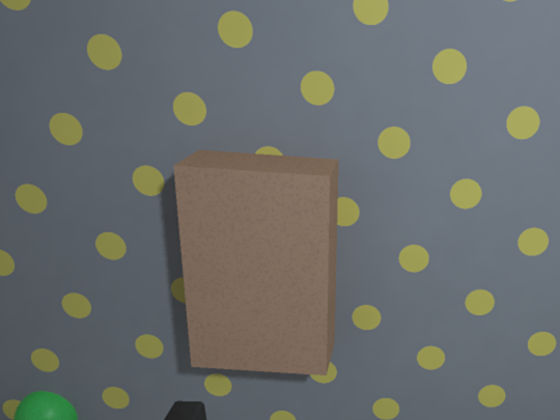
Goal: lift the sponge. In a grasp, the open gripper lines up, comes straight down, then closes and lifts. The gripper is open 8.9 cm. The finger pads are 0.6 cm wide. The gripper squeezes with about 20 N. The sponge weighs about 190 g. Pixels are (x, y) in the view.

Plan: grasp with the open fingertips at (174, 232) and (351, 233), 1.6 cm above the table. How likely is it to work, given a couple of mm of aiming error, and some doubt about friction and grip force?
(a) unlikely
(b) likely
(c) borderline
b
